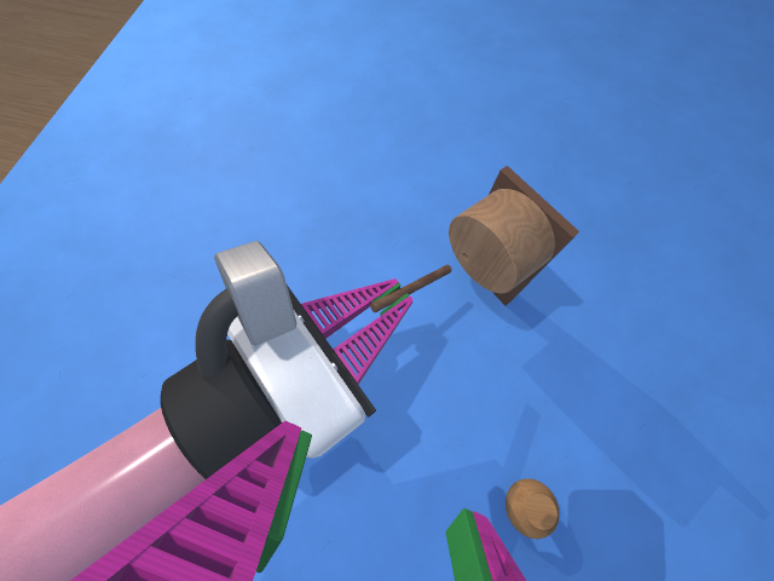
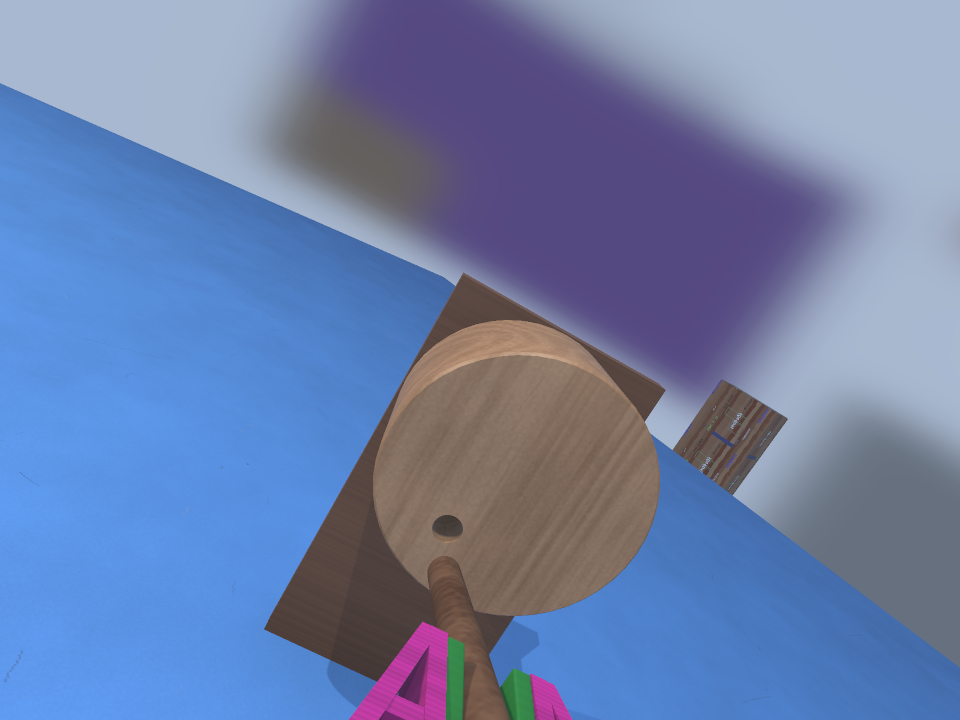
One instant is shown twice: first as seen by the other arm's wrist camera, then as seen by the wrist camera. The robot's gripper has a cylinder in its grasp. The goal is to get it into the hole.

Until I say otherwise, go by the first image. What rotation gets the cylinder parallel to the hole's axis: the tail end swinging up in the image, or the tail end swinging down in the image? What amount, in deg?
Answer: Down, 6 deg
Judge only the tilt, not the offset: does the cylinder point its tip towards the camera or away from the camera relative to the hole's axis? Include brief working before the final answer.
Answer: If it were straight, the cylinder would be seen about 65° from end-on
It's seen about 49° from end-on
Its tail end leans 65 - 49 = 16° towards the camera, so its tip points away from the camera
So: Away
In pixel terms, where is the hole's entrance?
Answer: (465,256)
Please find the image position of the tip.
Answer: (448,268)
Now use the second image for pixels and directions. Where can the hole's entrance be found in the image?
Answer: (447,529)
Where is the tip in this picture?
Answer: (443,572)
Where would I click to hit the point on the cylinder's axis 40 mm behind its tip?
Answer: (468,674)
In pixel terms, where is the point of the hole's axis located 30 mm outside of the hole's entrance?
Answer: (441,621)
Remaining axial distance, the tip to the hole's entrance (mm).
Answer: 16.3 mm
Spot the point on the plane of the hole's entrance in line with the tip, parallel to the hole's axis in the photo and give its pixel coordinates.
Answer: (447,528)
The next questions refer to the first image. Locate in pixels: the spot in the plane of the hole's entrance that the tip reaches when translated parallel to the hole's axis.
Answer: (465,256)
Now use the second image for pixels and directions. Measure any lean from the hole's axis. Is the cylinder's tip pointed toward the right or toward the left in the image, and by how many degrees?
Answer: Toward the left, 6°
